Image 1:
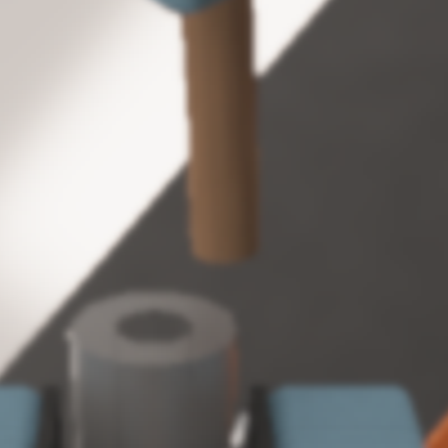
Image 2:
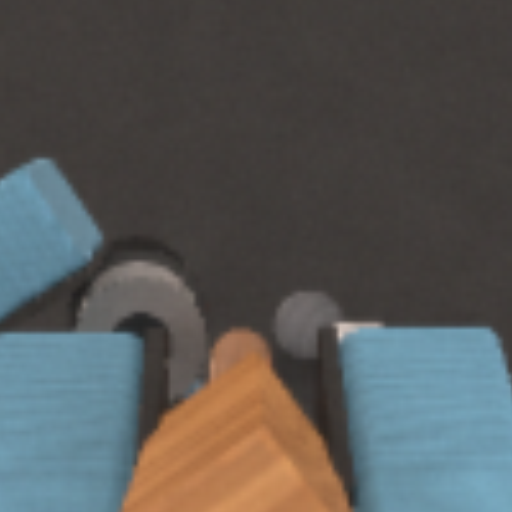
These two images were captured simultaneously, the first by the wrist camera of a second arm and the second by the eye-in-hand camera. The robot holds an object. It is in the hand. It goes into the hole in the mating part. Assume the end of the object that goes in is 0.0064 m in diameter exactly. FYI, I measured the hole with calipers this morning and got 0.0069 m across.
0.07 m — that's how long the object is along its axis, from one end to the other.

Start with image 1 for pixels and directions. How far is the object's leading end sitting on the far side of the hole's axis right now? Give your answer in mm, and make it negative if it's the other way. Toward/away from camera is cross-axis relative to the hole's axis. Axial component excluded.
9
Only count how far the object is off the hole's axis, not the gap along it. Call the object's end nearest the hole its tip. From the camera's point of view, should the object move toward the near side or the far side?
Toward the near side.
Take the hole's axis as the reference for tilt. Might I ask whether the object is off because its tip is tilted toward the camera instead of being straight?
No
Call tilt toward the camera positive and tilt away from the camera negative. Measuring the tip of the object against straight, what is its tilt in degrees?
-4°
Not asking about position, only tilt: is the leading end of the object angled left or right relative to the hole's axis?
Right
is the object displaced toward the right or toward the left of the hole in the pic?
toward the right
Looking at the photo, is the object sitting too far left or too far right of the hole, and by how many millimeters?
Too far right, 7 mm
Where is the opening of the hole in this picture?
(153, 326)
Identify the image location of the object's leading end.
(226, 247)
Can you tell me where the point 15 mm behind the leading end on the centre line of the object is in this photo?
(220, 86)
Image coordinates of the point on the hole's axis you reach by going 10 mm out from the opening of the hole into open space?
(152, 218)
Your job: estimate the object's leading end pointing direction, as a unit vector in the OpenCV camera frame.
[0.07, 0.81, 0.58]
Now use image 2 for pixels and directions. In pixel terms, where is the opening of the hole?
(141, 343)
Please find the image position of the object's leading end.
(241, 358)
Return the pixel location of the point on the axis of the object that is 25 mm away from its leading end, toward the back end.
(241, 399)
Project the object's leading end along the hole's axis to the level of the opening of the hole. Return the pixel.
(237, 352)
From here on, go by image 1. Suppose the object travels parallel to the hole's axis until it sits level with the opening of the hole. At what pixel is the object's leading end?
(225, 287)
